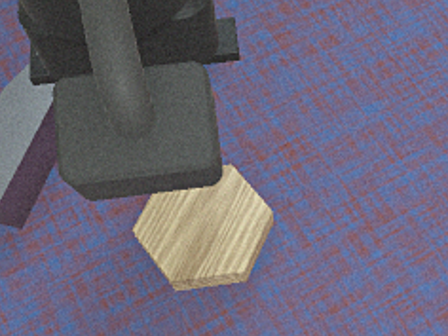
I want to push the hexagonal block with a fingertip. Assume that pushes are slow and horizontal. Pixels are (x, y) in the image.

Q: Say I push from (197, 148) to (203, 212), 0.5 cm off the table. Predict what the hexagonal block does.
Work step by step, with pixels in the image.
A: In the image, it goes mostly down.
The center of mass is at (204, 226).
The push's line passes through the center of mass.
Pushing down, through the center of mass, slides it with almost no turn.
Answer: It slides along with almost no turn.
